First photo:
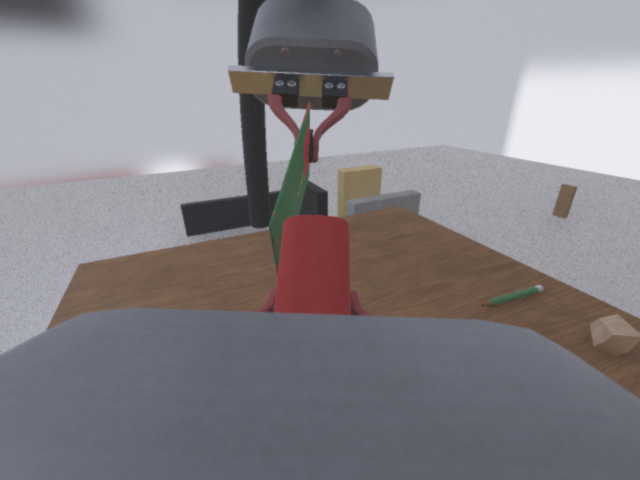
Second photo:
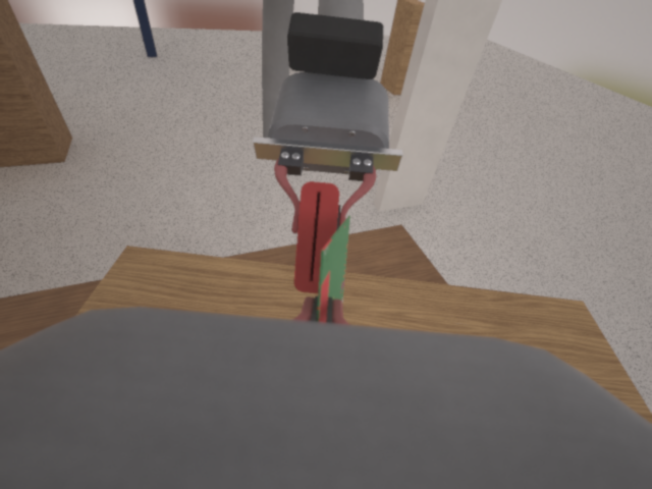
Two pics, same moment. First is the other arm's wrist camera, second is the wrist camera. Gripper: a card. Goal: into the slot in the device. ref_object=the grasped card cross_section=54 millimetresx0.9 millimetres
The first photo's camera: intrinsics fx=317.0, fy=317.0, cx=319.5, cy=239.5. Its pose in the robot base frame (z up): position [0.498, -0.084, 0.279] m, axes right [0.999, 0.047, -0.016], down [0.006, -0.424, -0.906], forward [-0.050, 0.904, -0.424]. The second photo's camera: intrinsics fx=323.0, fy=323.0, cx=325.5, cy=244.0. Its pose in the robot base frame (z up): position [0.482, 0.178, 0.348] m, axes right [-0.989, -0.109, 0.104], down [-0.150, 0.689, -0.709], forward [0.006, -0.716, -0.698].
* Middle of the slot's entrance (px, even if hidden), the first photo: (317, 259)
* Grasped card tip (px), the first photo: (275, 260)
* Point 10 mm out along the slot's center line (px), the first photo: (318, 239)
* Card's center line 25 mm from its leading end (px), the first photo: (287, 219)
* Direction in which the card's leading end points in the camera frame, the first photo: [-0.17, 0.81, -0.56]
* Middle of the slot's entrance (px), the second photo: (314, 237)
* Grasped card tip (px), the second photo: (345, 260)
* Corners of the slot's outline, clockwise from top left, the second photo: (317, 192), (320, 193), (312, 280), (309, 280)
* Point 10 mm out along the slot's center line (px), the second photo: (313, 240)
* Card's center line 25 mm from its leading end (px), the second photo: (340, 272)
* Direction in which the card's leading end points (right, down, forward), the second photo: [0.17, -0.22, 0.96]
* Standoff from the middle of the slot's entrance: 4 mm
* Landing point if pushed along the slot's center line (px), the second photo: (345, 258)
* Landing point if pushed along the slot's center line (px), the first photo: (274, 269)

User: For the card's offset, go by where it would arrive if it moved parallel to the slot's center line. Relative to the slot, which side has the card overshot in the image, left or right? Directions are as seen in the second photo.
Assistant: Right

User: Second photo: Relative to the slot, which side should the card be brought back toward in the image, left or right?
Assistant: Left

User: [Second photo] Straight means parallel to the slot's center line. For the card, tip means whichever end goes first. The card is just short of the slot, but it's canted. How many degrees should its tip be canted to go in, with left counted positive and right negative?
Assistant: +8.2°

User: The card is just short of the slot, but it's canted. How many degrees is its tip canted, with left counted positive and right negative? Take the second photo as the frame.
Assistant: -8.2°

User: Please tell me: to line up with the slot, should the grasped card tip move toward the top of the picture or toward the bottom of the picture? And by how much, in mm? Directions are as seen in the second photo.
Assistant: Up, 13 mm

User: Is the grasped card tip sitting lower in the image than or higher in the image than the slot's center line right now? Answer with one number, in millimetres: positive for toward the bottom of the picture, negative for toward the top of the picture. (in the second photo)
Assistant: 13

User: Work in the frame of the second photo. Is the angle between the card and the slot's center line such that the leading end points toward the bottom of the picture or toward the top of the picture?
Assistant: Up
